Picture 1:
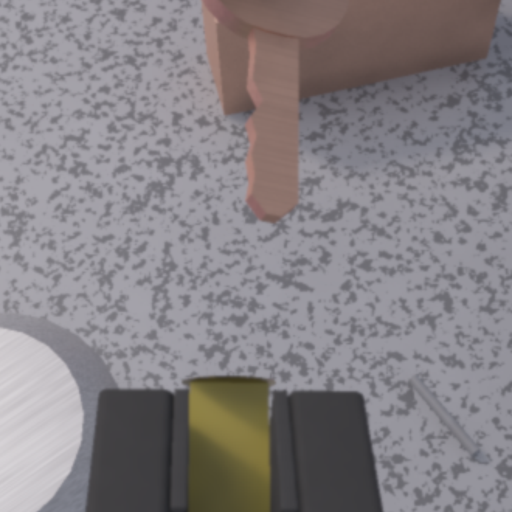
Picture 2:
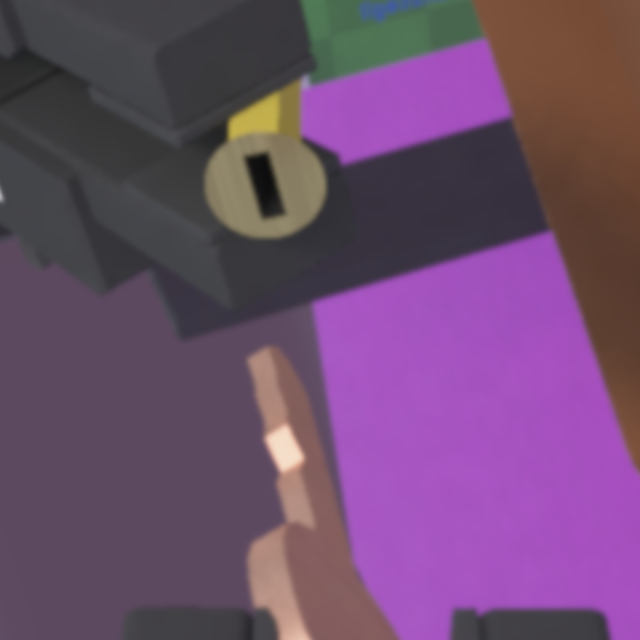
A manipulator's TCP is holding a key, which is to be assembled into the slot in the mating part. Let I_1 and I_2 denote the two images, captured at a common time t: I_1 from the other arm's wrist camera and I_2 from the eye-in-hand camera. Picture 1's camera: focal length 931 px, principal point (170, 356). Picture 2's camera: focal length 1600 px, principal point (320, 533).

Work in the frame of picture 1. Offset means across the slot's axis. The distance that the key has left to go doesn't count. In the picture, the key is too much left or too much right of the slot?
Too much right

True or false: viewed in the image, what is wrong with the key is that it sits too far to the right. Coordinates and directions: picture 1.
True

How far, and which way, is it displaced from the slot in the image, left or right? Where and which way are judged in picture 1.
6.4 mm right

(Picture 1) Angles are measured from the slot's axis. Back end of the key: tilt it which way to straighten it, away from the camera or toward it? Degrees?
Toward the camera, 10°
